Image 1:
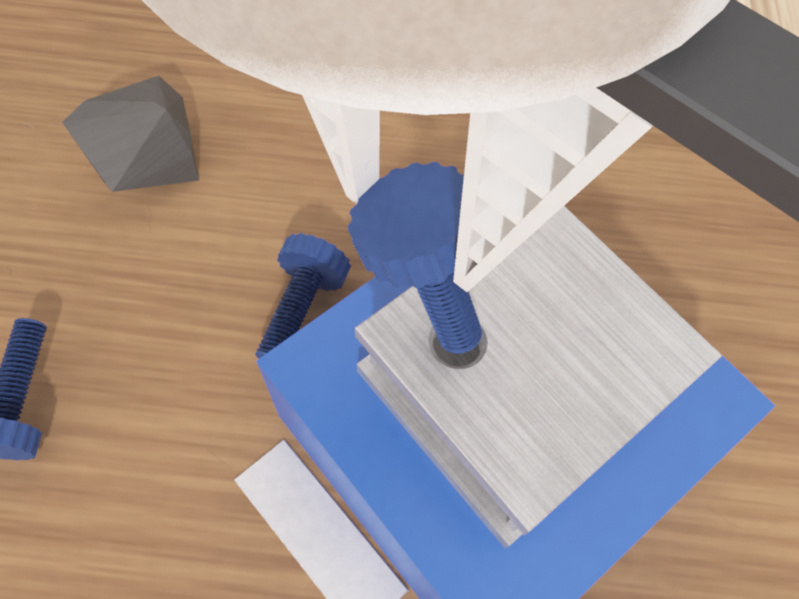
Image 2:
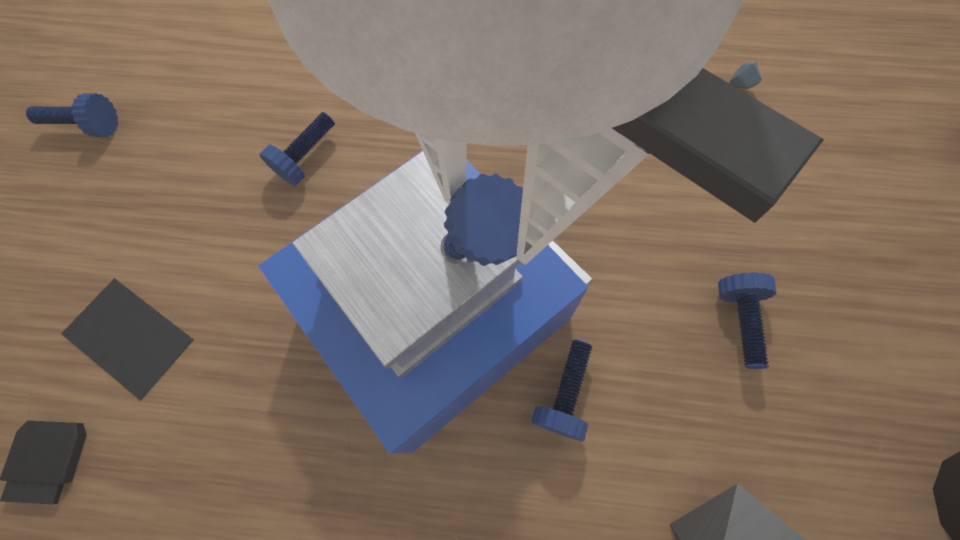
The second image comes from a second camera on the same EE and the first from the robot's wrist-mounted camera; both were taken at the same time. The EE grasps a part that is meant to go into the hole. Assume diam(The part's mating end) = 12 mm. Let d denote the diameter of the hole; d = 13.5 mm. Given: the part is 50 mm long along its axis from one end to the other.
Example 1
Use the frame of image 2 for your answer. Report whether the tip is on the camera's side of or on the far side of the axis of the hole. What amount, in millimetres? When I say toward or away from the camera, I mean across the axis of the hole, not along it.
camera's side, 0.6 mm

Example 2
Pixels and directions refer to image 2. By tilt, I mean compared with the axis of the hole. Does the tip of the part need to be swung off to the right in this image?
Yes.

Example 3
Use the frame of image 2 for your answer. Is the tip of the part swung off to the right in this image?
No.

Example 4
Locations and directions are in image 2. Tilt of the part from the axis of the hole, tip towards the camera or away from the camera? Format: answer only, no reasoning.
away

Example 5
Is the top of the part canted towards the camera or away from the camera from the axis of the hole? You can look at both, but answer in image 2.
towards
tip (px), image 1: [460, 335]
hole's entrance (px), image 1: [458, 341]
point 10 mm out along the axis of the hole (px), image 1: [462, 326]
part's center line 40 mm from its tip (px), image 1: [422, 238]
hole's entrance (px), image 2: [459, 246]
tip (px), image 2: [457, 246]
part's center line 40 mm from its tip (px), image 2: [485, 223]
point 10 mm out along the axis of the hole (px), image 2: [457, 236]
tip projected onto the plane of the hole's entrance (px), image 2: [457, 248]
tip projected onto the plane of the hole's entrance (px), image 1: [460, 338]
